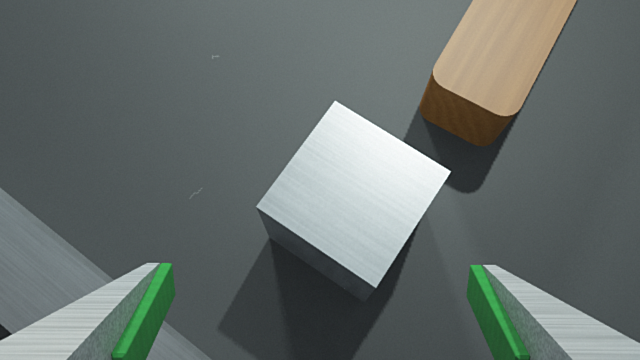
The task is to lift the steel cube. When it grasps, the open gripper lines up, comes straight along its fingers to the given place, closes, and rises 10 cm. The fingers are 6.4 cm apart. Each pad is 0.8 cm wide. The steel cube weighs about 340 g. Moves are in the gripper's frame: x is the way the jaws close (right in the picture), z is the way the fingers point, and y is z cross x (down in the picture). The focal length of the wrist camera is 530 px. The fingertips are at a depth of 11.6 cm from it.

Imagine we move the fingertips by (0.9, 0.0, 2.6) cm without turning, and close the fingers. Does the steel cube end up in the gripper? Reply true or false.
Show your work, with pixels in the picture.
Open fingertips: (232, 225) and (475, 226)
Their height above the table: 2.6 cm
Way in: clear.
The fingers overlap it by 1.5 cm from their tips.
They meet a corner or a slope.
That's too steep for friction to hold.
Answer: false
